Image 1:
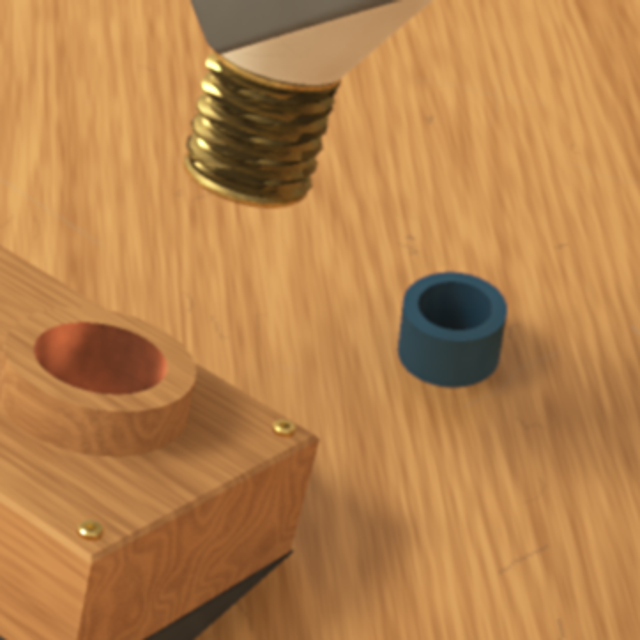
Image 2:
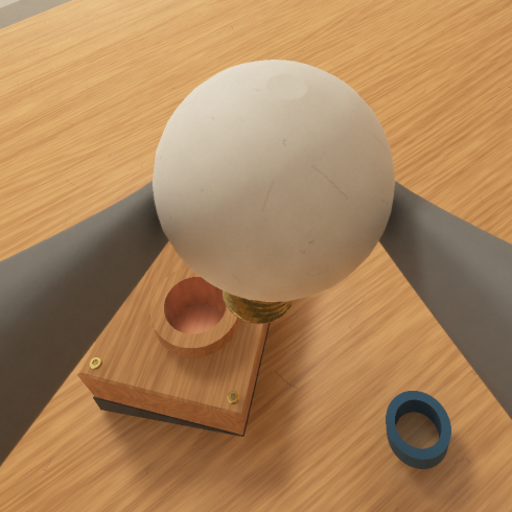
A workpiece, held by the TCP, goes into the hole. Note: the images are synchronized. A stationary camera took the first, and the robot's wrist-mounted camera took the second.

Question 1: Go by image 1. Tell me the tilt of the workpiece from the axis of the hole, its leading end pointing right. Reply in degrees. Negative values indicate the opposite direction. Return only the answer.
-3
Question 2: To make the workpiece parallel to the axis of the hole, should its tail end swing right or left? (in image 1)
left
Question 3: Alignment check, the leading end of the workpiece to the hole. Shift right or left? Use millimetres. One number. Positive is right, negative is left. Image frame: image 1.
-20.7
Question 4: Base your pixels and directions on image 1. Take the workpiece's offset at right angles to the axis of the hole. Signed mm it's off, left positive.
-20.7 mm
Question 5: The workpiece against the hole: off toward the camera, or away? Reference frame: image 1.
away
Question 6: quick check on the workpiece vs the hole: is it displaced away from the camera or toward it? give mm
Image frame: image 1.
away from the camera, 19.5 mm
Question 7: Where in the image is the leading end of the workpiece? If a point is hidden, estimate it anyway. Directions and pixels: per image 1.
(245, 178)
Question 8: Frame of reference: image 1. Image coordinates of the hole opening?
(100, 357)
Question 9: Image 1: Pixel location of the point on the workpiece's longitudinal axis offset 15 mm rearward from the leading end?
(264, 107)
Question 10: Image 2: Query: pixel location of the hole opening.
(195, 304)
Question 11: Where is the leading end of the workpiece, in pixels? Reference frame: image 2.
(258, 290)
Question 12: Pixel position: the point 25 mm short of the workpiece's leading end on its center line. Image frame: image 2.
(263, 253)
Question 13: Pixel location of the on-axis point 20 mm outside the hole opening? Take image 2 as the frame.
(191, 280)
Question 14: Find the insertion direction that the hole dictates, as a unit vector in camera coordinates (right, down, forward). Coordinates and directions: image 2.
[-0.06, 0.68, 0.73]
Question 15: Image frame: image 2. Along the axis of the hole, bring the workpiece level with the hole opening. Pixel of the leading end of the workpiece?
(256, 331)
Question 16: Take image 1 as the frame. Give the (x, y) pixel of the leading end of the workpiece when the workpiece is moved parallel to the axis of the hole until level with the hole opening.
(212, 329)
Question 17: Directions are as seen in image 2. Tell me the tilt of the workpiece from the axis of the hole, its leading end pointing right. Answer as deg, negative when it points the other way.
-1
